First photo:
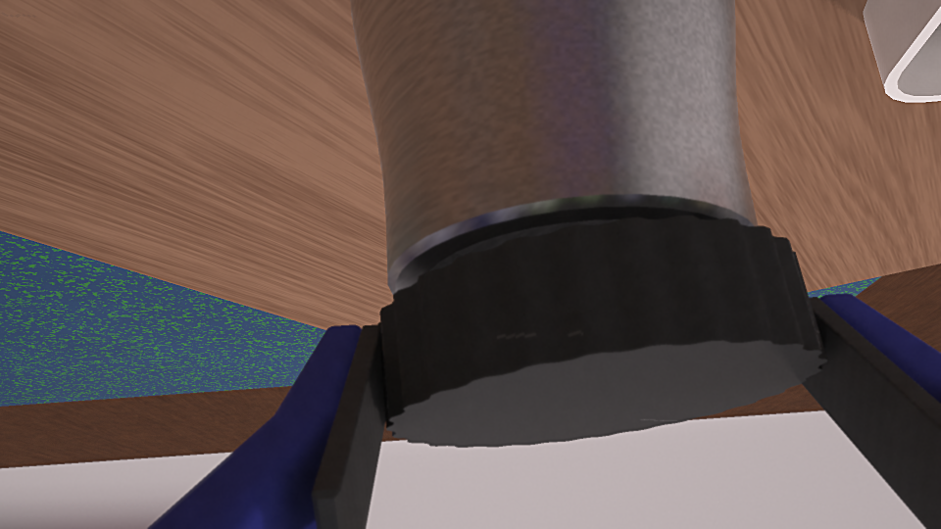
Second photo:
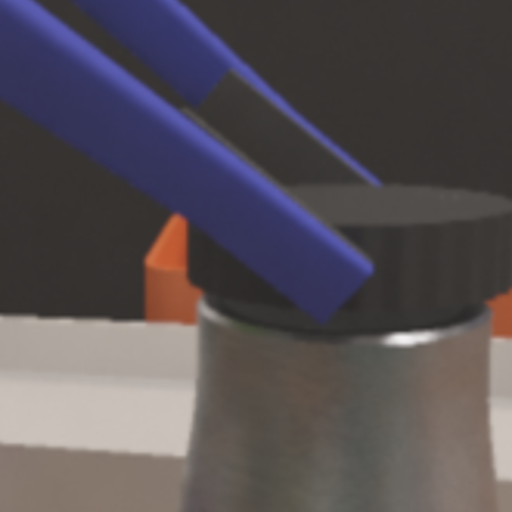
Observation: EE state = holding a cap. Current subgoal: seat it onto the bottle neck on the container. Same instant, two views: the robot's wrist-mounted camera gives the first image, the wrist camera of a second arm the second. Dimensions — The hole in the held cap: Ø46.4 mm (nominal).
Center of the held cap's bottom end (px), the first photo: (582, 304)
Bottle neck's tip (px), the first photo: (571, 281)
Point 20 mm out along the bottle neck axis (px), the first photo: (590, 444)
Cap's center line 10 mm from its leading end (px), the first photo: (597, 383)
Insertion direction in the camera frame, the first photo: [-0.07, -0.93, 0.36]
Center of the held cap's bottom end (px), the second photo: (345, 280)
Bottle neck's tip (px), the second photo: (340, 299)
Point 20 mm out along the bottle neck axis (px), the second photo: (344, 176)
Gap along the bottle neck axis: 2.9 mm
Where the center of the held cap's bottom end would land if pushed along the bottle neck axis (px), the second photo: (345, 297)
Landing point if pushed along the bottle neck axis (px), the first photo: (579, 282)

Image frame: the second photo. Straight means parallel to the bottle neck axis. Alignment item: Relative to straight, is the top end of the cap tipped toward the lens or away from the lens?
The top end is tipped 3° away from the lens.

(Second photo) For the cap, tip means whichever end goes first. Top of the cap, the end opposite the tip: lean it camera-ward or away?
Camera-ward

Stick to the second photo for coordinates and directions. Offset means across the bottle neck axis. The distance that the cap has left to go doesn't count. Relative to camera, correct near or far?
Near

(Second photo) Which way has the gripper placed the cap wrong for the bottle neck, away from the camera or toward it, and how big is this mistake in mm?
Away from the camera, 1.1 mm.

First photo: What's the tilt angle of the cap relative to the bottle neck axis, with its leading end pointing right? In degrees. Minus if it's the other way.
-3
